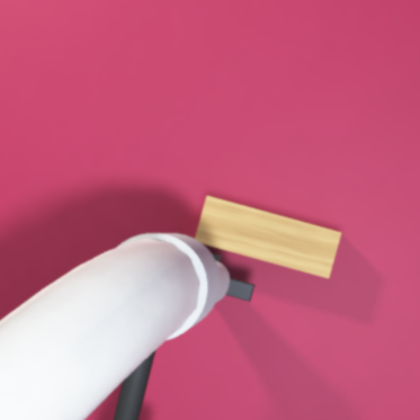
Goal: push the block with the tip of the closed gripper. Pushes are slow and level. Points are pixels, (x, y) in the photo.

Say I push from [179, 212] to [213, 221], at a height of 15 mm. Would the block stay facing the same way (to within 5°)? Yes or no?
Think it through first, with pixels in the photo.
In the photo, it goes mostly right.
The center of mass is at [268, 237].
The push's line passes through the center of mass.
Pushing right, through the center of mass, slides it with almost no turn.
Answer: Yes
